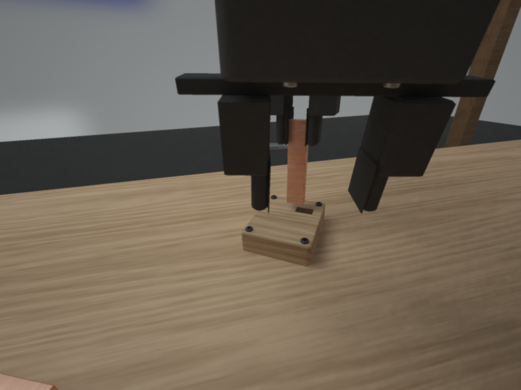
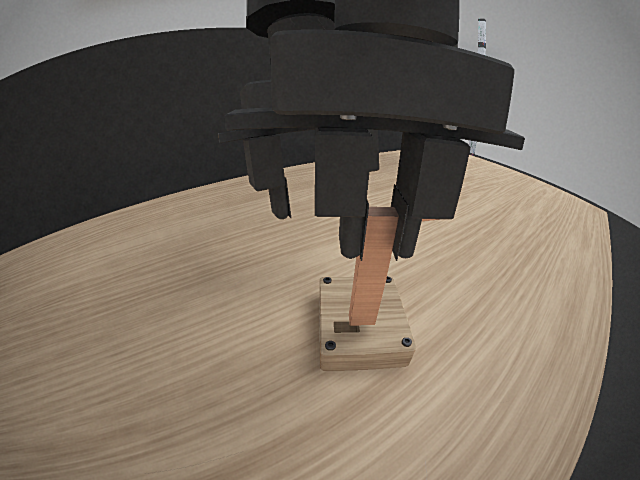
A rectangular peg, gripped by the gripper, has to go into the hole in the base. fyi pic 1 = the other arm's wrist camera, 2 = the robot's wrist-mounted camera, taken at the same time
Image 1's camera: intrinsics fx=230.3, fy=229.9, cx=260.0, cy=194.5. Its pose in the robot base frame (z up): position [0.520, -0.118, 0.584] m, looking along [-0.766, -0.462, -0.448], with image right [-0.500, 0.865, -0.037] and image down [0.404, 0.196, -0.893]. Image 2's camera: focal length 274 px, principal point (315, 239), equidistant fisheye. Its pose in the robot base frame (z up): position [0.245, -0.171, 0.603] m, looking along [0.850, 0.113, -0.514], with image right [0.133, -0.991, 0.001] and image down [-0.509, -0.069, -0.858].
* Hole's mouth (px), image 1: (304, 210)
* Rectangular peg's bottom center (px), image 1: (295, 201)
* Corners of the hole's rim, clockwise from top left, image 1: (297, 206), (314, 209), (312, 214), (294, 211)
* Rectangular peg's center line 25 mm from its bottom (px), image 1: (296, 174)
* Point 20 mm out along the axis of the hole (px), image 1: (305, 189)
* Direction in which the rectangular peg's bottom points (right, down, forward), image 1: [0.02, 0.92, 0.40]
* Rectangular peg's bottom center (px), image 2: (361, 319)
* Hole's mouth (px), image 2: (346, 326)
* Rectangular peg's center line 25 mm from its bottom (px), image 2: (367, 288)
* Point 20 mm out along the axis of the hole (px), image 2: (349, 302)
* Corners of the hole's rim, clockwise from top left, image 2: (333, 321), (358, 321), (360, 332), (334, 332)
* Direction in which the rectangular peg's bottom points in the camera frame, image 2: [-0.01, 0.83, 0.56]
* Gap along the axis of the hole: 7 mm
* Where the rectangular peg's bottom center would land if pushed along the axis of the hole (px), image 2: (360, 327)
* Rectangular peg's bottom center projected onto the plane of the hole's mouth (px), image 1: (295, 208)

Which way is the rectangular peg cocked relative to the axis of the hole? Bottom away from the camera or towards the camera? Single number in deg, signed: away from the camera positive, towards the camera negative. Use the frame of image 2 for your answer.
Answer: 3

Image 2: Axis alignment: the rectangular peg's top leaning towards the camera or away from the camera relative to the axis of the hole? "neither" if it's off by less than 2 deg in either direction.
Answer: Towards
